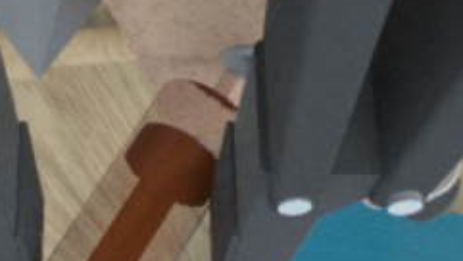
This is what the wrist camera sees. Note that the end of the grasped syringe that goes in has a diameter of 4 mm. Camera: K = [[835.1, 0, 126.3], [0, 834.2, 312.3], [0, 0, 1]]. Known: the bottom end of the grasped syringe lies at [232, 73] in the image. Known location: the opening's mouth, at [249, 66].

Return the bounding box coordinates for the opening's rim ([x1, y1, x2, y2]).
[231, 55, 268, 78]

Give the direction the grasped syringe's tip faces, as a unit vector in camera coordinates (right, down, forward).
[0.51, -0.82, 0.24]

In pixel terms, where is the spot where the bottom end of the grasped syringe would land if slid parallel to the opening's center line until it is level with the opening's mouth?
[234, 65]

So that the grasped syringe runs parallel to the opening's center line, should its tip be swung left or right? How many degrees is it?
left, 17.7 degrees

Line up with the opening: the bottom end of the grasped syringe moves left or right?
right

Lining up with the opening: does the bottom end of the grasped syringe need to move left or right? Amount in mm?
right, 3 mm
